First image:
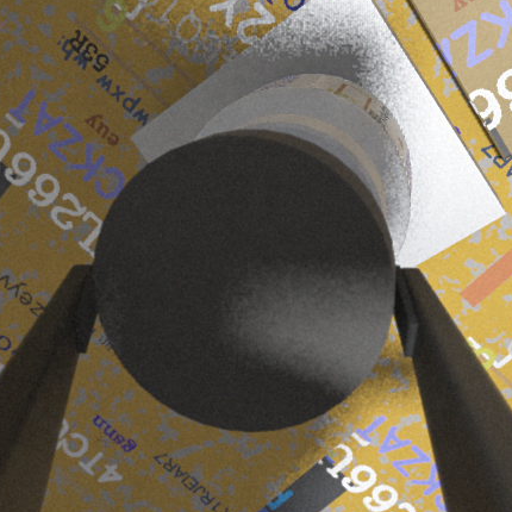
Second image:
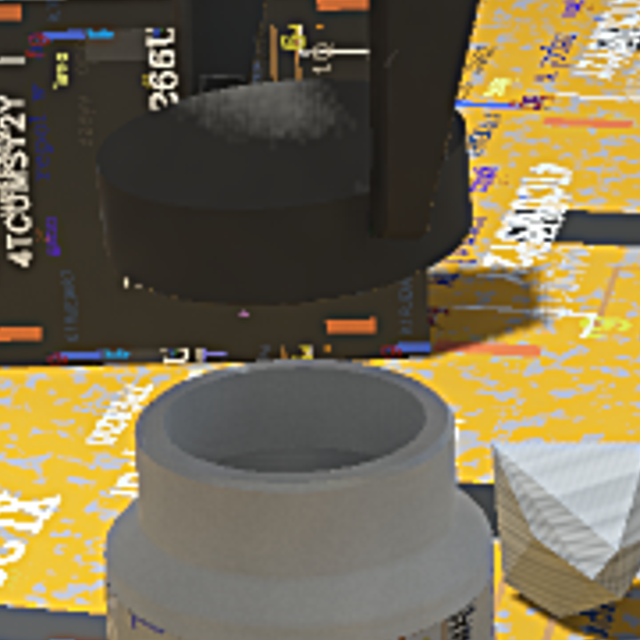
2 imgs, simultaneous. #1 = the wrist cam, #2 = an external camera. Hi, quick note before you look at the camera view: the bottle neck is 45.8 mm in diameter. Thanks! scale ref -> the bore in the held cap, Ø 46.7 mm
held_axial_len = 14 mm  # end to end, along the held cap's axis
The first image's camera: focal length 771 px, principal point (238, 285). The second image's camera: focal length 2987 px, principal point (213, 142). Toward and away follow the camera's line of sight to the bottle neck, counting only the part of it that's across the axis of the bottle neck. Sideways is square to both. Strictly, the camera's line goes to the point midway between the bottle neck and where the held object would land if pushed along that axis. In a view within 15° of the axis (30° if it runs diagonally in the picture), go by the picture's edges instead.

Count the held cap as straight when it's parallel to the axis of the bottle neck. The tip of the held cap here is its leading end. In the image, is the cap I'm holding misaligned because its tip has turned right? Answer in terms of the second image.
Yes
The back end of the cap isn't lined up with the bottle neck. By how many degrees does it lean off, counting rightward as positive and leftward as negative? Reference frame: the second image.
-3°
